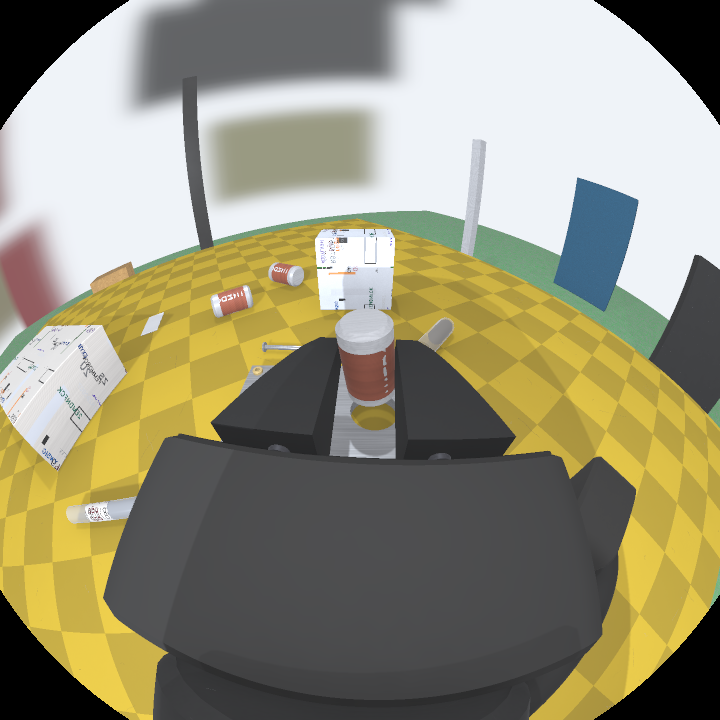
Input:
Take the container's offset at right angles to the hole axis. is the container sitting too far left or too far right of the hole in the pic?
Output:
too far left
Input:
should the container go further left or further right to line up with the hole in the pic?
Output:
further right
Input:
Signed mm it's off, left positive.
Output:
1.5 mm
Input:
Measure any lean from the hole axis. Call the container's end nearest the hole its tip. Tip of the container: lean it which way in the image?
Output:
Left
